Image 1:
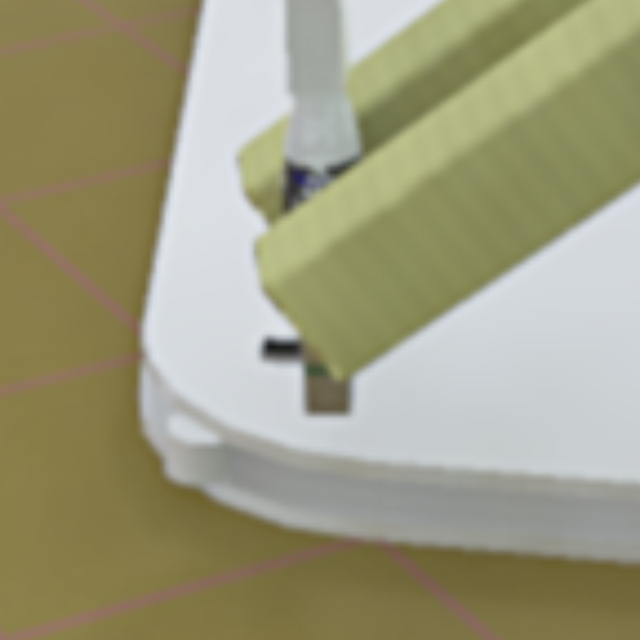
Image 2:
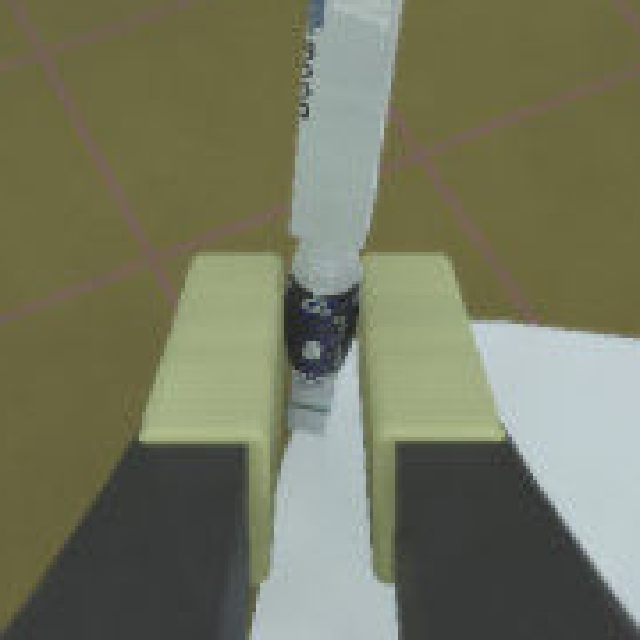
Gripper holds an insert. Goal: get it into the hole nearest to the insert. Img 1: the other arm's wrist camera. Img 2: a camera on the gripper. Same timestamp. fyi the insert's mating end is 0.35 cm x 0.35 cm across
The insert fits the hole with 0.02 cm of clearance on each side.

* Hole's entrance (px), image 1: [288, 351]
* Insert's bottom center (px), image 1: [330, 405]
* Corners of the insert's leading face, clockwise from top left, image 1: [308, 394], [356, 394], [352, 416], [303, 416]
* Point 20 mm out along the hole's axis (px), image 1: [310, 115]
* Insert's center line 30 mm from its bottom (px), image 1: [317, 12]
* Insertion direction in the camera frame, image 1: [0.04, 0.82, 0.58]
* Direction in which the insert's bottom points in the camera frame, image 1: [0.15, 0.84, 0.52]
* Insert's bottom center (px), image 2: [309, 417]
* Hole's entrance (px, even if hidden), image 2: [459, 422]
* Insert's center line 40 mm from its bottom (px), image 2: [347, 78]
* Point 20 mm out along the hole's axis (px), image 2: [483, 301]
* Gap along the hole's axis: 0.0032 m
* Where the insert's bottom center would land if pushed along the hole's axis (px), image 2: [308, 434]
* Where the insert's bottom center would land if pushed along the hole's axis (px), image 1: [325, 442]
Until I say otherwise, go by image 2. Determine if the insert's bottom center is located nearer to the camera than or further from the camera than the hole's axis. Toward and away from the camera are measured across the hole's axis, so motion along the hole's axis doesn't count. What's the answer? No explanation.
Nearer
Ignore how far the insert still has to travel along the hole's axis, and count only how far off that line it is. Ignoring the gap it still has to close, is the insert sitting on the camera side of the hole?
Yes
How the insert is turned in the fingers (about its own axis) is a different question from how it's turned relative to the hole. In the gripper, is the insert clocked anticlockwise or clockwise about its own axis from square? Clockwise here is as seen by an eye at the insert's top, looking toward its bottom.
Clockwise
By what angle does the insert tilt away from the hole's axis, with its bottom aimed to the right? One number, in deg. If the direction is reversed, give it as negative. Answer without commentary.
-2
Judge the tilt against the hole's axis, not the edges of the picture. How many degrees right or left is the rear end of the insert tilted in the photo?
2° right.
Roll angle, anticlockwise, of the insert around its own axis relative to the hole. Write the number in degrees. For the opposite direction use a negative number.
-4
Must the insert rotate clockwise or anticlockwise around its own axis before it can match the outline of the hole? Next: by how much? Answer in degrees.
Anticlockwise, 4°
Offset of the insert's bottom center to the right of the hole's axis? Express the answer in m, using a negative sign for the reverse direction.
-0.0135
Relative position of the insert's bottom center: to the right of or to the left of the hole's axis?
Left
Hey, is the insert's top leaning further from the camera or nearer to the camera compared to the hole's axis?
Further
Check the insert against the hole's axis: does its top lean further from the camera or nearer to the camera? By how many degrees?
Further, 7°
